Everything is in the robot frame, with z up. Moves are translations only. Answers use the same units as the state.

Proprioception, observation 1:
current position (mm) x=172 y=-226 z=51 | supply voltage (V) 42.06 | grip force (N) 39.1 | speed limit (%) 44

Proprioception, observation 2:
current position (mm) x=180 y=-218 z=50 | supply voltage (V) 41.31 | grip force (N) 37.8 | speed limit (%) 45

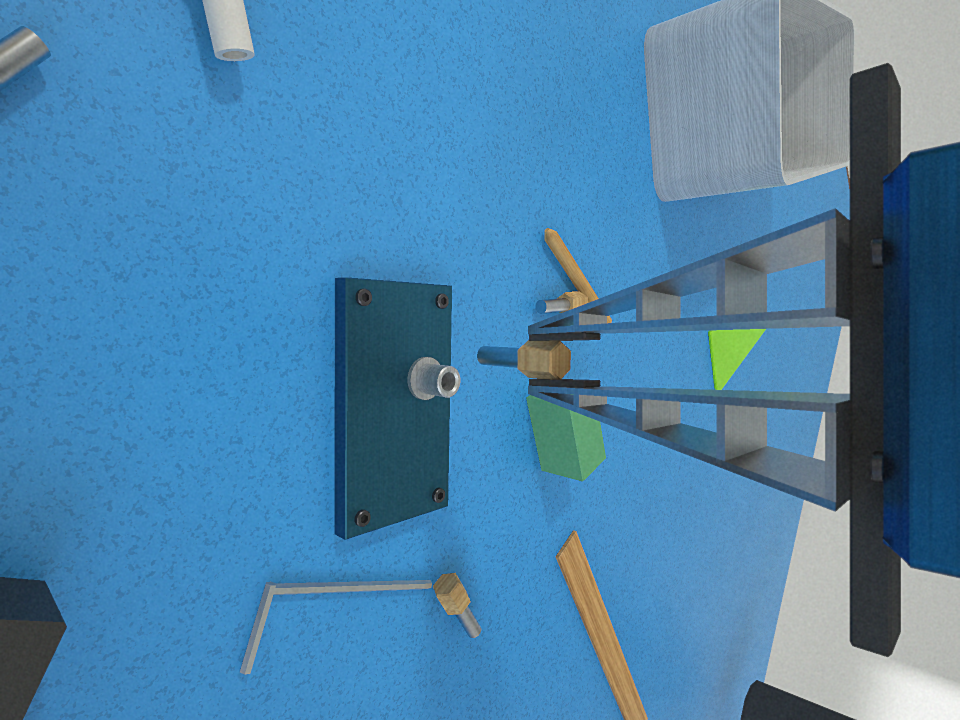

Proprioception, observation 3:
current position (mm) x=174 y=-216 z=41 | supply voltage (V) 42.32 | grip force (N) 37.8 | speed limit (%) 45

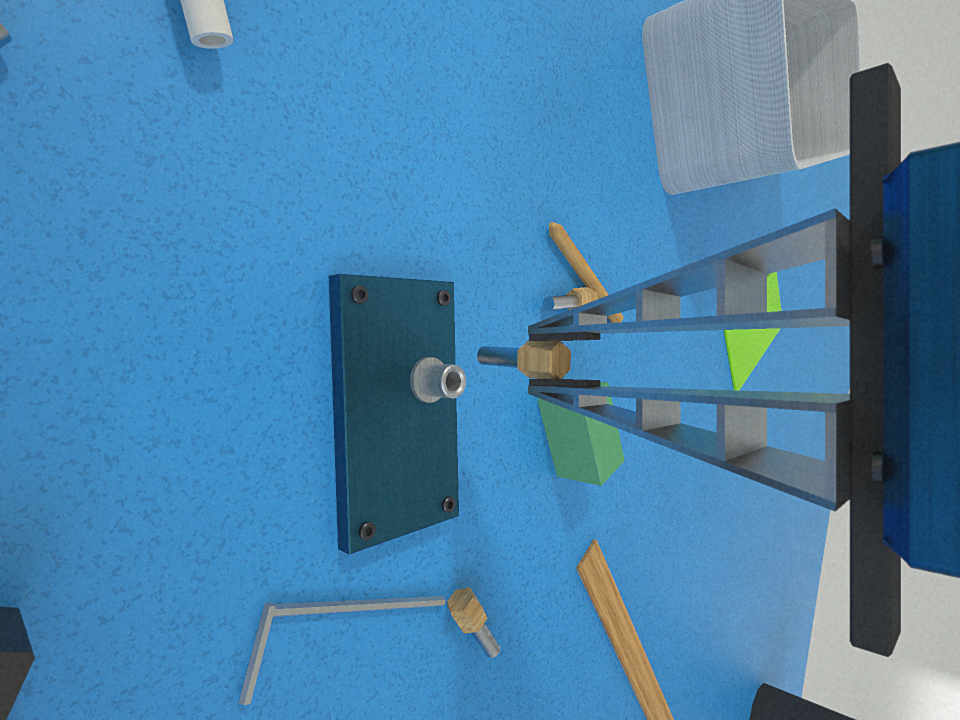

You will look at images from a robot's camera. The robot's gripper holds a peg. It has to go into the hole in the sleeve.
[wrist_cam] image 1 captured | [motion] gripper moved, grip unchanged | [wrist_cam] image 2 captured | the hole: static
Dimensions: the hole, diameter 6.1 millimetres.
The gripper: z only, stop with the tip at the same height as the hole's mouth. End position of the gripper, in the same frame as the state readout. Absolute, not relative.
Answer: x=174 y=-216 z=39
